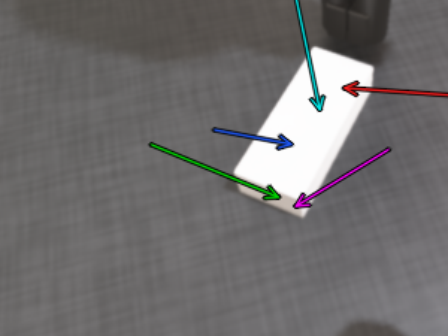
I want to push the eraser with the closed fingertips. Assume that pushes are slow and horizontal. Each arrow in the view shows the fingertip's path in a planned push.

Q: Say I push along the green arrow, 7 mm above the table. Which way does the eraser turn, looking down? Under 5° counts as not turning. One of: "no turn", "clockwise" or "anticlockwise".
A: anticlockwise
